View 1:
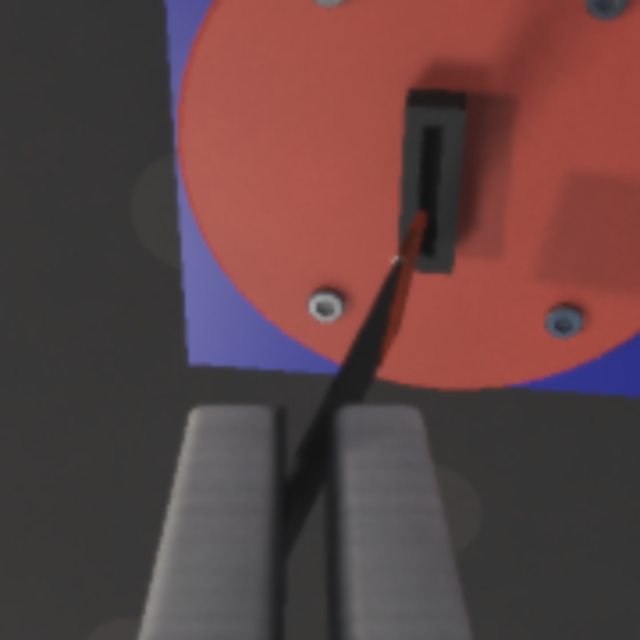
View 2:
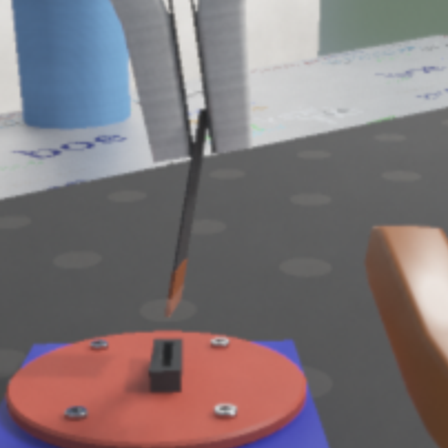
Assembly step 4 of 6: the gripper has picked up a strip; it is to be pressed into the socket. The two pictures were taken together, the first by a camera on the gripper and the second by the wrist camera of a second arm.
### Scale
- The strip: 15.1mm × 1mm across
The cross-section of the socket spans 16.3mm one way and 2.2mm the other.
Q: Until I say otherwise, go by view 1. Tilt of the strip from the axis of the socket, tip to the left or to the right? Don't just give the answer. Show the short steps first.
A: Tip at [409, 270]
30 mm back along its center line: [331, 427]
If it were straight, that would be at [388, 435]
The difference has a component of 57.5 px to the left
At about 10.65 px/mm, that's 57.5 / 10.65 = 5.4 mm
Its rear end leans asin(5.4 / 30) = 10° that way, so its tip points to the right
Final answer: right
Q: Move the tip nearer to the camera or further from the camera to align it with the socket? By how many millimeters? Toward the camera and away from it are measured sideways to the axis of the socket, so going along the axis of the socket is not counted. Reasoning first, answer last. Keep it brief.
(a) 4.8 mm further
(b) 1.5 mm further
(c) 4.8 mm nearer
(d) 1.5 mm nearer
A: View 1: tip at [409, 270], socket at [429, 193]
View 2: tip at [172, 307], socket at [166, 353]
Let g be the gap along the axis, d the offset away from view 1's camera, and s the offset to the right in view 1
s ≈ -1.2 mm
In view 1 it looks 8.5 mm out along the axis: 0.47 g + 0.88 d + 0.01 s = 8.5
In view 2 it looks 10.2 mm out along the axis: 0.94 g + 0.34 d + 0.03 s = 10.2
Solving: g = 9.2 mm, d = 4.8 mm
Final answer: c
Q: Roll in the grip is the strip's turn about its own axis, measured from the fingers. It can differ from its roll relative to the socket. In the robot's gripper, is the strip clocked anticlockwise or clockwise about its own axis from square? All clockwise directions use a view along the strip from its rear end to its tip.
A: clockwise
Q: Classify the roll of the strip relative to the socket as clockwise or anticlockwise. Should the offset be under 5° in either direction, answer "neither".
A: clockwise
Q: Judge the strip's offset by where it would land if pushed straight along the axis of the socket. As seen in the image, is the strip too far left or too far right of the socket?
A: Too far left
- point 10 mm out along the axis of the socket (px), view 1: [424, 237]
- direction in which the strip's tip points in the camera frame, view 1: [0.29, -0.58, 0.76]
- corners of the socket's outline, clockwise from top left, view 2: [163, 341], [172, 341], [170, 366], [160, 367]
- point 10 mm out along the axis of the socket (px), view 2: [165, 310]
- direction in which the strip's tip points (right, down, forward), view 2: [-0.15, 0.95, 0.27]
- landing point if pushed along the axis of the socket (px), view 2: [174, 346]
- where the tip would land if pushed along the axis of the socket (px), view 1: [414, 229]
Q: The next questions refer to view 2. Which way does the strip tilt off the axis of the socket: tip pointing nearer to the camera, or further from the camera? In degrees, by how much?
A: 0°
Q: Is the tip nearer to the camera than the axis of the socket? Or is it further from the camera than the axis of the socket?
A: further
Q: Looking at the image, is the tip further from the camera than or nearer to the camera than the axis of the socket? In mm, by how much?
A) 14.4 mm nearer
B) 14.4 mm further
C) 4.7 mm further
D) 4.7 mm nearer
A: C
